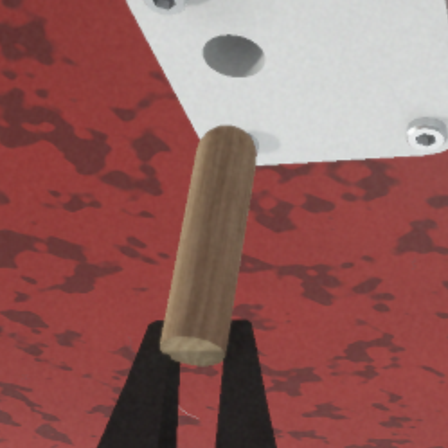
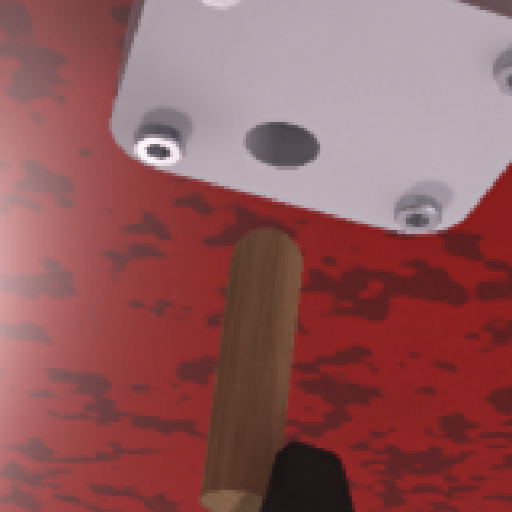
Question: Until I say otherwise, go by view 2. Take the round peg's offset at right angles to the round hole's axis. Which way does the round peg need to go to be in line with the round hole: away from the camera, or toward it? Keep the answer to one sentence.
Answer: It needs to go away from the camera.
